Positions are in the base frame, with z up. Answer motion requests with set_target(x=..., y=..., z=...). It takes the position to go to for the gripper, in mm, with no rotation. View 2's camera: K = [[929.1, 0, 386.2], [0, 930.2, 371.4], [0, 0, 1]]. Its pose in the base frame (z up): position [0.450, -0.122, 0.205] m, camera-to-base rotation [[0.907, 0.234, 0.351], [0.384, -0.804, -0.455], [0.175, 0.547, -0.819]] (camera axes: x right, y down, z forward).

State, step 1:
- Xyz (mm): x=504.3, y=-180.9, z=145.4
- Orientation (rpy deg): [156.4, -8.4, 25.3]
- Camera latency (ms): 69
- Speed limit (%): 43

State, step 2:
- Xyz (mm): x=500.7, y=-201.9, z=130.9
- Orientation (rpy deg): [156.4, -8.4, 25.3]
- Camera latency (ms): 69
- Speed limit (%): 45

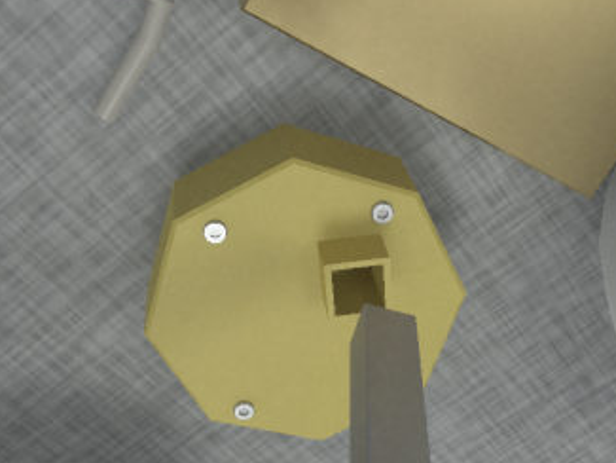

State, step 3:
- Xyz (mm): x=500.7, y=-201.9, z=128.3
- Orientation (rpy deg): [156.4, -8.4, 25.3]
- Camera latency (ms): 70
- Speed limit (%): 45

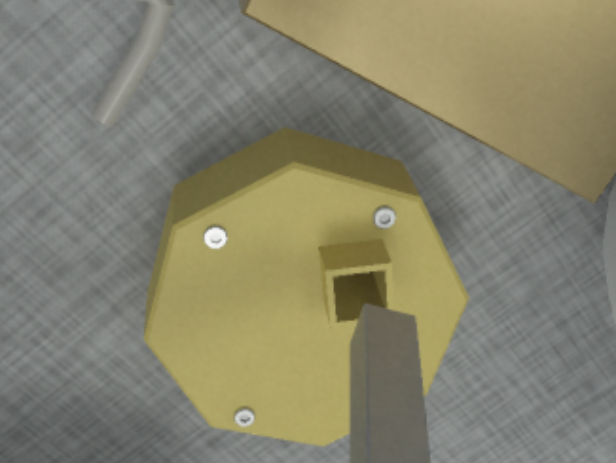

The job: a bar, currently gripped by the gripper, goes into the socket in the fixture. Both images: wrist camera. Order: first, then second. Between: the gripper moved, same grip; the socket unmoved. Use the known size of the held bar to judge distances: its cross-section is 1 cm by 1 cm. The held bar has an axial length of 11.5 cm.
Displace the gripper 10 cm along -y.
set_target(x=500.7, y=-301.9, z=128.3)
